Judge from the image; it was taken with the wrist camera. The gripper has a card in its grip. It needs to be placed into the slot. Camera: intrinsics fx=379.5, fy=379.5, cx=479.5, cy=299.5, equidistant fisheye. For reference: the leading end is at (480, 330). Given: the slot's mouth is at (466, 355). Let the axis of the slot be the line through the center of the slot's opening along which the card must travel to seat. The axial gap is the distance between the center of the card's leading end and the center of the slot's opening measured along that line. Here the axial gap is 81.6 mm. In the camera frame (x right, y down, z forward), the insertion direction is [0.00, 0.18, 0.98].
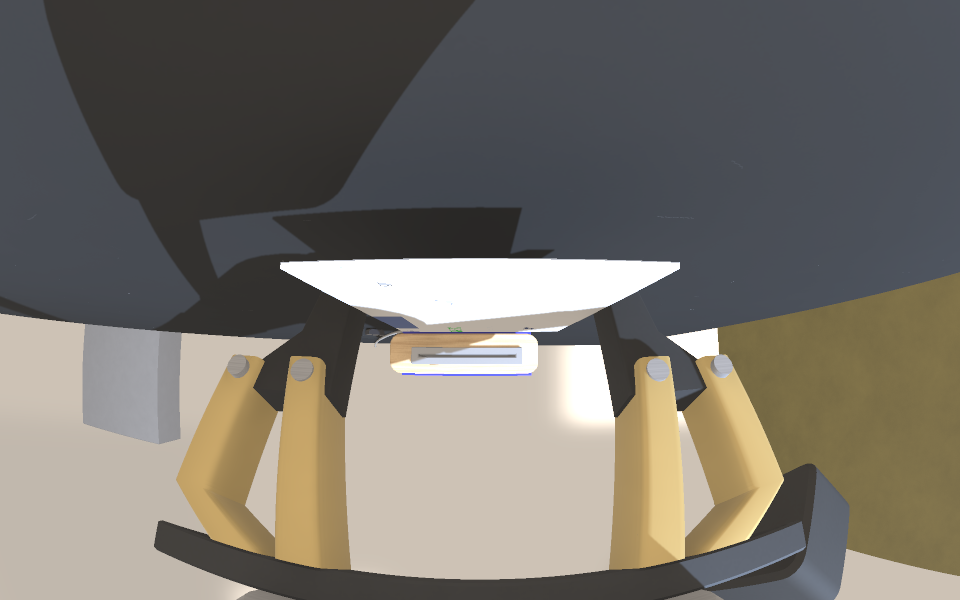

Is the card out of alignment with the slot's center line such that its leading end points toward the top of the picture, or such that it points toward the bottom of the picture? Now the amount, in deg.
0°

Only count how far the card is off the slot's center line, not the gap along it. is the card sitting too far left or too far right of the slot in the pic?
too far right

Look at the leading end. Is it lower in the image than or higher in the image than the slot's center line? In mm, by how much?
Higher, 6.1 mm

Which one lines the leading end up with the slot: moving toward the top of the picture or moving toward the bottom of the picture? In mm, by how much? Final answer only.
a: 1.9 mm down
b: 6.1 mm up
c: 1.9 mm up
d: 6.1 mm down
d
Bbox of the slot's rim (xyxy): [419, 354, 513, 357]
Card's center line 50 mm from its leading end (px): (480, 307)
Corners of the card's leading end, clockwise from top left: (406, 329), (553, 329), (553, 331), (406, 331)
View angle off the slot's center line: 3°
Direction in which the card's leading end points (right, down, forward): [0.00, 0.18, 0.98]
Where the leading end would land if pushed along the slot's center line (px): (480, 345)
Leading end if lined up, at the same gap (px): (458, 348)
